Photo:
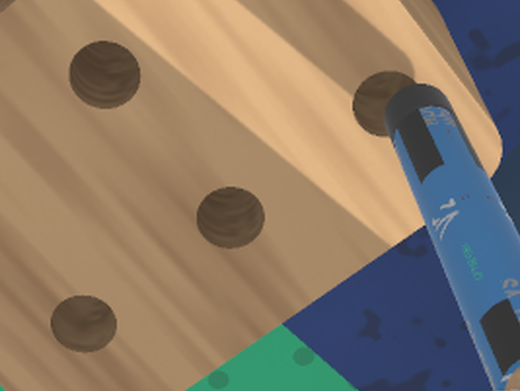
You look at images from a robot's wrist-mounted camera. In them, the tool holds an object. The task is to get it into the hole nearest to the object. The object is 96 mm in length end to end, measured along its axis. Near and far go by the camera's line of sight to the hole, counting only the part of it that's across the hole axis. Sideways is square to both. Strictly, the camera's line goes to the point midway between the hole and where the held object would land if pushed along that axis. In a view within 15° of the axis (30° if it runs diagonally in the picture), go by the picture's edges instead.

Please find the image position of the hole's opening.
[387, 104]
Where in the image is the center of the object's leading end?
[416, 112]
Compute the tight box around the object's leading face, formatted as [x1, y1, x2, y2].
[389, 87, 443, 137]
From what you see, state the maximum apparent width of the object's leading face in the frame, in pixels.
55
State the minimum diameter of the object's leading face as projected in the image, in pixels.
48
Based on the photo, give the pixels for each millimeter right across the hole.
6.6
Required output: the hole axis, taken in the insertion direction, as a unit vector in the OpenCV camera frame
[-0.02, -0.46, 0.89]
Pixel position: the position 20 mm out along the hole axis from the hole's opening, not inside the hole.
[404, 155]
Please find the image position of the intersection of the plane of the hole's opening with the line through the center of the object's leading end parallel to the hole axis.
[413, 104]
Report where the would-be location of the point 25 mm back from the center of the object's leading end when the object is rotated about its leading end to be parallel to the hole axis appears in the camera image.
[441, 179]
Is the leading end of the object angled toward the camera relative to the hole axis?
yes
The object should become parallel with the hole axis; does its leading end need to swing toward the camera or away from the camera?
away
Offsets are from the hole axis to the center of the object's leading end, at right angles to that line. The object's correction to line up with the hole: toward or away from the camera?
Toward
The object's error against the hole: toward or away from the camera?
Away
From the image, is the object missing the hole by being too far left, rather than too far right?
No
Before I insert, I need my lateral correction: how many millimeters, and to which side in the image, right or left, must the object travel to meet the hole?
4 mm, left
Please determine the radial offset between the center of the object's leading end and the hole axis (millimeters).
4
